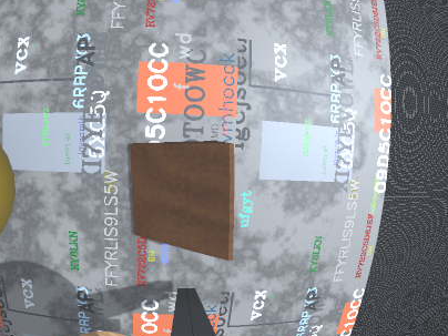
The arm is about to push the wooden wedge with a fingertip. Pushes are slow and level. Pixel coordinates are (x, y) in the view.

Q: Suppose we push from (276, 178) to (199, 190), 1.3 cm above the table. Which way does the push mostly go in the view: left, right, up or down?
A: left

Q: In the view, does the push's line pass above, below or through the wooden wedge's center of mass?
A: Through it

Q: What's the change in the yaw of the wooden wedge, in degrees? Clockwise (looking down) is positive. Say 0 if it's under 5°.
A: 0
